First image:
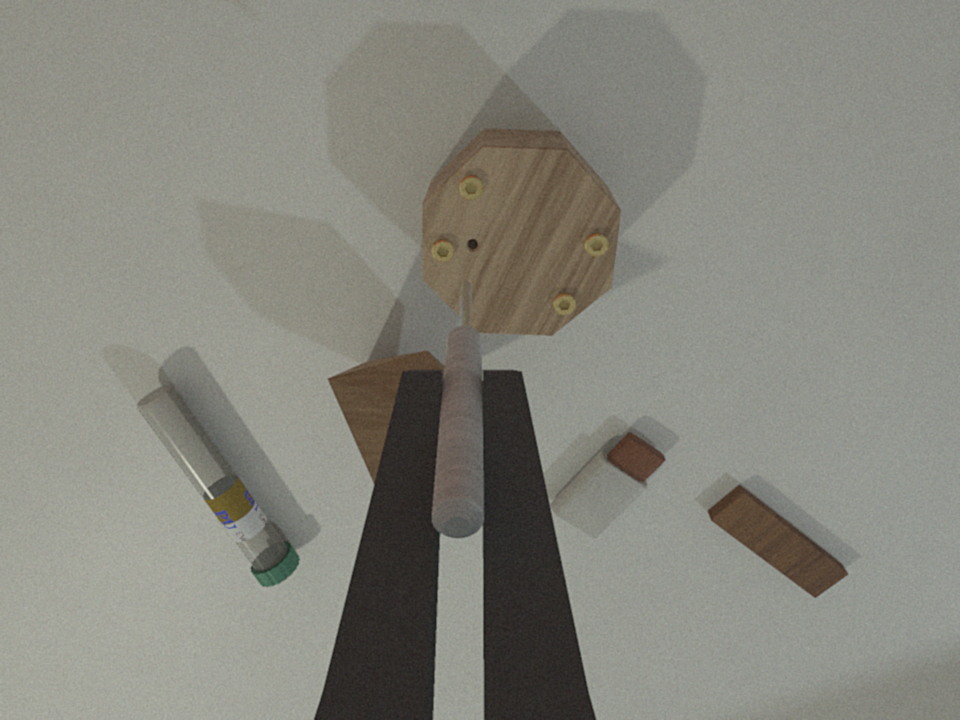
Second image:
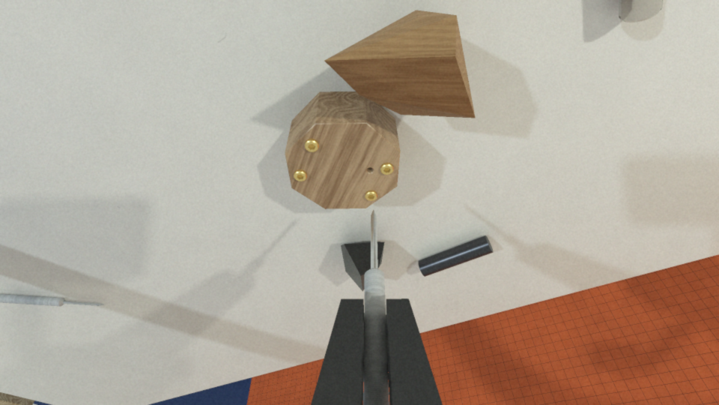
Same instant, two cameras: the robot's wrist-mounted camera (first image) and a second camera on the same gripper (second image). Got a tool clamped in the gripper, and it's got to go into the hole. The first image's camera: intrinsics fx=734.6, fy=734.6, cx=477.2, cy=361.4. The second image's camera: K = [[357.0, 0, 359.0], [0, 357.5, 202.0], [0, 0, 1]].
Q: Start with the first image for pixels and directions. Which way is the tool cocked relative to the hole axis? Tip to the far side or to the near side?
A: near side
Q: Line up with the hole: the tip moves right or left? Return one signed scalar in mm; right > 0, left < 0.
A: +0.4
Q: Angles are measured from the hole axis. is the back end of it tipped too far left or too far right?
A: right
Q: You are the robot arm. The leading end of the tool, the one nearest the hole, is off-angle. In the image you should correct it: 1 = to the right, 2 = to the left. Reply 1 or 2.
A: 1
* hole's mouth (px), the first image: (472,244)
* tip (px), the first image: (466,280)
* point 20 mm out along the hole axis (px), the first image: (469,270)
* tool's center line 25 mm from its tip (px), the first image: (464,327)
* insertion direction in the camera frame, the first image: [0.03, -0.45, 0.89]
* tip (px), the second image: (373,210)
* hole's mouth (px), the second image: (370,170)
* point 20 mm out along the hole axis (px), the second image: (371,201)
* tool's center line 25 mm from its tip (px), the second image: (374,259)
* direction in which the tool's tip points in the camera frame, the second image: [0.02, -0.69, 0.73]
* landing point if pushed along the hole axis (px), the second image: (371,169)
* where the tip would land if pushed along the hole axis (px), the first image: (470,246)
